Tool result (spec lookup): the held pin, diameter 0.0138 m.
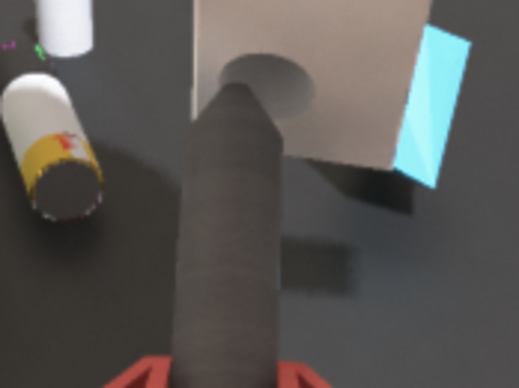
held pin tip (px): x=235, y=89
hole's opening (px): x=266, y=87
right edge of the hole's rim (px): x=314, y=97
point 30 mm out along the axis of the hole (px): x=234, y=258
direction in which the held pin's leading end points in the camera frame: [0.01, -0.91, 0.42]
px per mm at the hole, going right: 7.0
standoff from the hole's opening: 1 mm
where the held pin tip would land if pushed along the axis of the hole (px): x=236, y=84
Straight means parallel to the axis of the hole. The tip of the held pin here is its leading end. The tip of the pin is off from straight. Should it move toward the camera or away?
away
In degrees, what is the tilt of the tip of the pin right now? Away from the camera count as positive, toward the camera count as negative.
-9°
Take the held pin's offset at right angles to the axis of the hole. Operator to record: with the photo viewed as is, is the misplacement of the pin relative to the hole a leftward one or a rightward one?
Leftward
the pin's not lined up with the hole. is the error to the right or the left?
to the left
